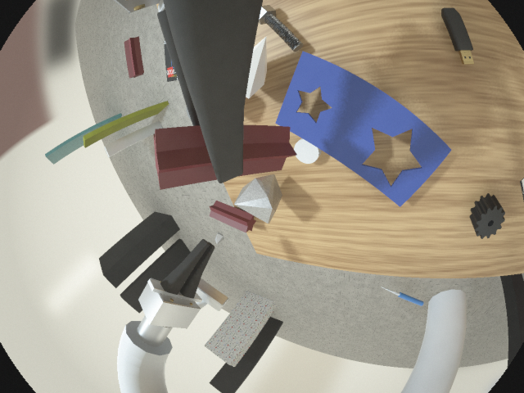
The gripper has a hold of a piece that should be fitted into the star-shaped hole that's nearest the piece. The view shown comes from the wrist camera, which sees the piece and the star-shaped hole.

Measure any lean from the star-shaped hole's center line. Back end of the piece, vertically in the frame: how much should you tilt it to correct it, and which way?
11°, down
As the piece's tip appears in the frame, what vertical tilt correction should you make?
Tip tilted up
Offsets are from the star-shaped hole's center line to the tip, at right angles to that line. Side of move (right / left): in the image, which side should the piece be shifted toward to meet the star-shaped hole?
Right
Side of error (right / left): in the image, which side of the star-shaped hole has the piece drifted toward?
Left
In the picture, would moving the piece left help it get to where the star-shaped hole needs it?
No
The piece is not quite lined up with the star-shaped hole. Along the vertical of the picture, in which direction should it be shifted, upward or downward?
Upward
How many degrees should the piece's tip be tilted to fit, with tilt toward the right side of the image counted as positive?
-25°
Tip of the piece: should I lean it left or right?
Left.
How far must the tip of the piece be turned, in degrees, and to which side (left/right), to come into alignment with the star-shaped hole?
25 degrees, left
